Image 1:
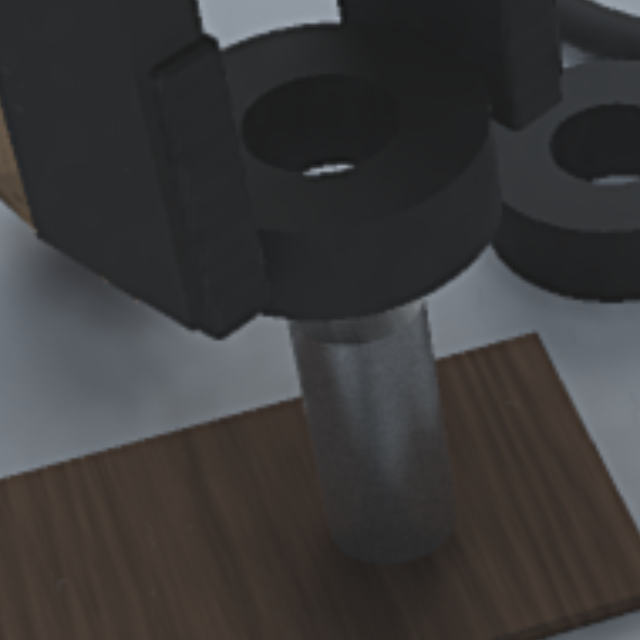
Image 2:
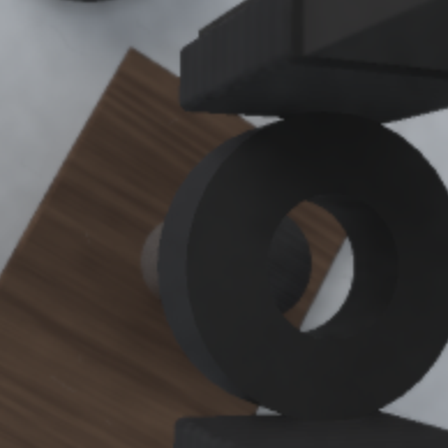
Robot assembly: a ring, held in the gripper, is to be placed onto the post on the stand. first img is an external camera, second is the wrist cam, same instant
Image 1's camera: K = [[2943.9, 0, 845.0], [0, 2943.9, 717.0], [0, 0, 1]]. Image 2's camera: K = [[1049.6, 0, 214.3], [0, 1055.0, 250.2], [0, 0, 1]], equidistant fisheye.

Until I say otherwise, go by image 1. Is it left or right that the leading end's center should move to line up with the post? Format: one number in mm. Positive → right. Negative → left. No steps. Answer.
0.2
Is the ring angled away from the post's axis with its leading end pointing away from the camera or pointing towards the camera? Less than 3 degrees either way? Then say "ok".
ok
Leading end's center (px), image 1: (336, 214)
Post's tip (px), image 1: (354, 298)
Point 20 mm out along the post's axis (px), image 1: (324, 127)
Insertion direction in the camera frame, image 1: [0.01, 0.66, 0.75]
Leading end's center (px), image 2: (293, 266)
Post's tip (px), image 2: (260, 263)
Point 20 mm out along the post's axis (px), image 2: (334, 265)
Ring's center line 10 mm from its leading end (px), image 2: (333, 266)
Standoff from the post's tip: 10.2 mm
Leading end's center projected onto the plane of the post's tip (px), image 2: (259, 265)
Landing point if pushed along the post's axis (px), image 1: (351, 299)
